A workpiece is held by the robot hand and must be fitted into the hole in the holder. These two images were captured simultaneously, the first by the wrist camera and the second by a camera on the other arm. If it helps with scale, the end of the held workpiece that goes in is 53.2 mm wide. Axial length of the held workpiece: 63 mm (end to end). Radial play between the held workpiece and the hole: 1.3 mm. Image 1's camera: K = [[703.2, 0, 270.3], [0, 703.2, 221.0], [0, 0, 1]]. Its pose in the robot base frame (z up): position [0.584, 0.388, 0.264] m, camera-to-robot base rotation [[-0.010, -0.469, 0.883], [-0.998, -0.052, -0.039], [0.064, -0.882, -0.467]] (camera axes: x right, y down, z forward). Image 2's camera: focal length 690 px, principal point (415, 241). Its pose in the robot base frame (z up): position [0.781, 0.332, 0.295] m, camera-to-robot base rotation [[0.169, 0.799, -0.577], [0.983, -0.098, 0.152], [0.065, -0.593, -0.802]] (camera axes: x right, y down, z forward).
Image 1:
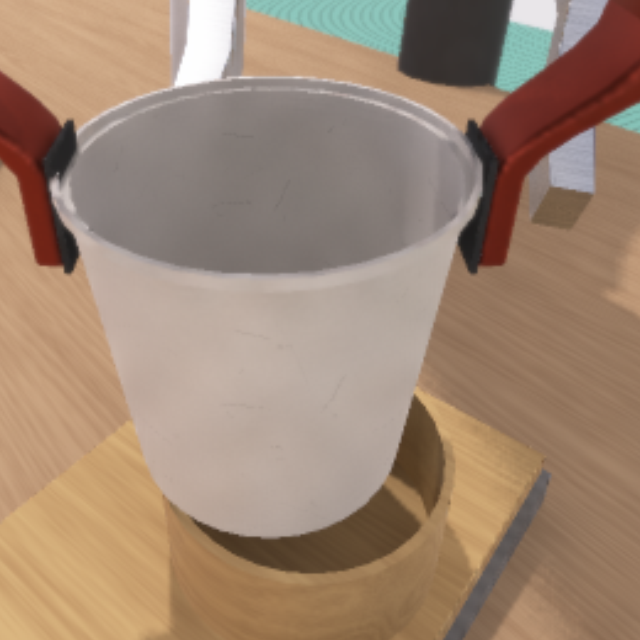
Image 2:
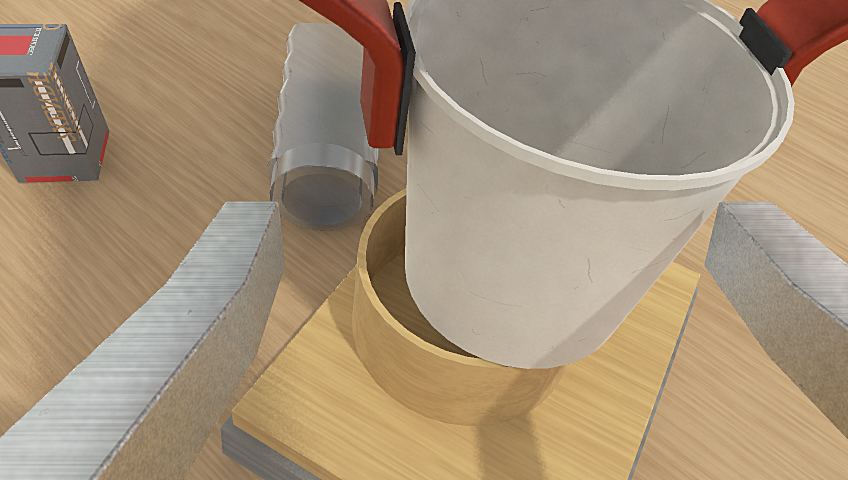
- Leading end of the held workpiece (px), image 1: (269, 421)
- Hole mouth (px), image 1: (305, 442)
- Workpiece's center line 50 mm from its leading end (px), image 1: (267, 220)
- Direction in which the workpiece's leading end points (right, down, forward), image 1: [0.01, 0.84, 0.54]
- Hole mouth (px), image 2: (479, 261)
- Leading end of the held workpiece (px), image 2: (514, 272)
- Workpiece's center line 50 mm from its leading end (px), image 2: (575, 105)
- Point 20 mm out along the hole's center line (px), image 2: (496, 203)
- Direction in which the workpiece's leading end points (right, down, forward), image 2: [-0.12, 0.66, 0.74]
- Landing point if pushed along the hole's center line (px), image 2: (513, 274)
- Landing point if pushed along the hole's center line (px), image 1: (269, 424)
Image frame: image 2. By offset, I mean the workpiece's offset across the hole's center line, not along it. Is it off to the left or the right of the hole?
right
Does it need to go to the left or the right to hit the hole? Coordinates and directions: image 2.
left
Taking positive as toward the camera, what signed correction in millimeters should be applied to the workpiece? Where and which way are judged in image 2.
-0.9 mm
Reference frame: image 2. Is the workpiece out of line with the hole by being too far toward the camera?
Yes
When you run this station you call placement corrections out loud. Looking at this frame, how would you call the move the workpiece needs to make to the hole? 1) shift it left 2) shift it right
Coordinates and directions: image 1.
2
